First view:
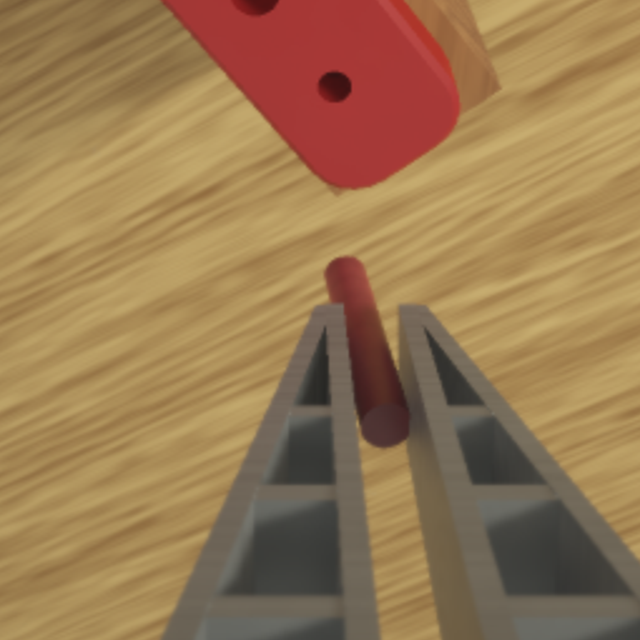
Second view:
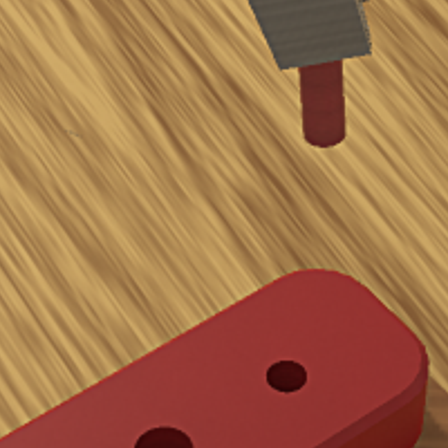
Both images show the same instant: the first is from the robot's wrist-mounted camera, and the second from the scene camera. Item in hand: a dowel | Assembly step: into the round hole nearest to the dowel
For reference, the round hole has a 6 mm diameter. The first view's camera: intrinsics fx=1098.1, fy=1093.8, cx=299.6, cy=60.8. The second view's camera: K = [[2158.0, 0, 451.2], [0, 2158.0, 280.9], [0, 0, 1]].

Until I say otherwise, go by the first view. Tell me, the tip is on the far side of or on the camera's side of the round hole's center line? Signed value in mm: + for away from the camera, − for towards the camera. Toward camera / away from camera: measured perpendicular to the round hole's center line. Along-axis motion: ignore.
3.8
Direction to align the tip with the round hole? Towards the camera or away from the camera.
Towards
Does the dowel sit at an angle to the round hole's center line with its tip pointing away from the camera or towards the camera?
Away
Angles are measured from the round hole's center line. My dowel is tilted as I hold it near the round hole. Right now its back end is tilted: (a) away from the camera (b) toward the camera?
b
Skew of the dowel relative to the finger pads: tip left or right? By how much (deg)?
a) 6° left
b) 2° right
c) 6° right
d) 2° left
a
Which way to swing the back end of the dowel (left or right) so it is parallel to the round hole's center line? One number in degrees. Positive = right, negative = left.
-6
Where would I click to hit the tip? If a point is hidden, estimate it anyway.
[345, 274]
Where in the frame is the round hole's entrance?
[334, 87]
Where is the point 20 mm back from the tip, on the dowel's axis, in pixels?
[369, 363]
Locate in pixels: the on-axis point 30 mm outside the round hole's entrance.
[339, 174]
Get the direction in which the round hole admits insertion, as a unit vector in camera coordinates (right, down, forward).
[0.00, -0.40, 0.92]
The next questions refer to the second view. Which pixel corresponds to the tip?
[324, 133]
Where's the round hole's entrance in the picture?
[286, 376]
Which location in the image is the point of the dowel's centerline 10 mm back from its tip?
[320, 71]
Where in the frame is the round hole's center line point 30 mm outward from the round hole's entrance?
[291, 237]
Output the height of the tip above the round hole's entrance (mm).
49.6 mm
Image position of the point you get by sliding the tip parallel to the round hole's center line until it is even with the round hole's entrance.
[312, 375]
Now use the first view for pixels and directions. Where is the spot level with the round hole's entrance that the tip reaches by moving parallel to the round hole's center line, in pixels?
[335, 107]
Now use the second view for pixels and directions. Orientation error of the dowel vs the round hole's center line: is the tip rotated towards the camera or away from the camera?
Towards
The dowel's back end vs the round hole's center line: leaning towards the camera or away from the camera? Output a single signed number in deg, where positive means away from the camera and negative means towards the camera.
6
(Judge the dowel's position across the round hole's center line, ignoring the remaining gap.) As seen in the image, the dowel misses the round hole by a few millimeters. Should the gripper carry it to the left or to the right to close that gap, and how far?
To the left, 3.8 mm
